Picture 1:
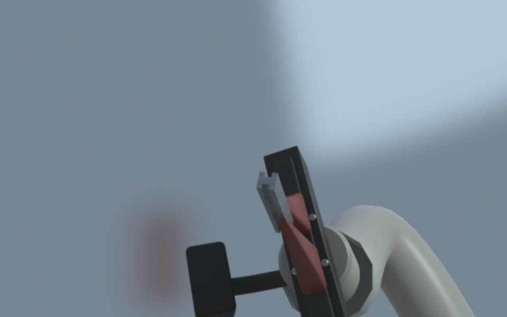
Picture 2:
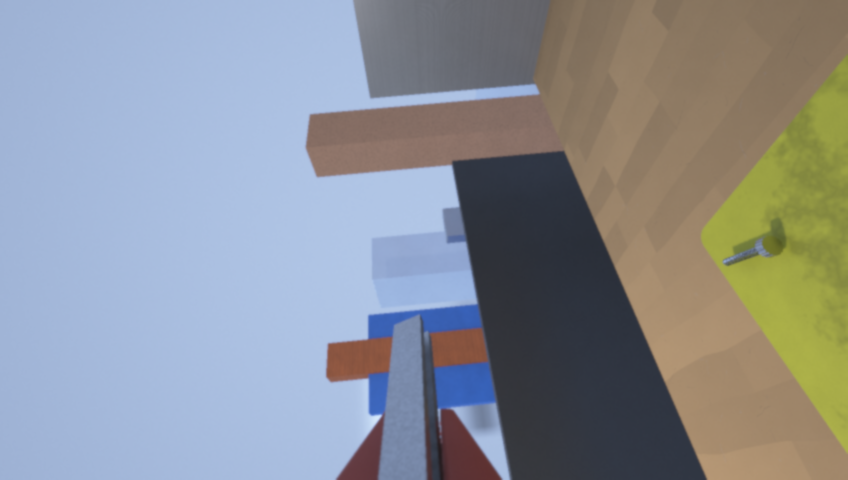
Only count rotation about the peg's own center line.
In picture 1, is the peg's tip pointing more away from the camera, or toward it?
toward

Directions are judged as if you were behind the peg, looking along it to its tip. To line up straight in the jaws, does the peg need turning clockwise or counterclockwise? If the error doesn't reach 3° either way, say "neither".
clockwise

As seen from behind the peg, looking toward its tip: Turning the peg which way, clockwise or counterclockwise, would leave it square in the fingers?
clockwise

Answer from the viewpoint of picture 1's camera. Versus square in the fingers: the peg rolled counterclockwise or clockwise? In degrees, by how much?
clockwise, 23°

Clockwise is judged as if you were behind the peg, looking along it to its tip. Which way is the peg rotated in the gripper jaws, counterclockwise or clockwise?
counterclockwise
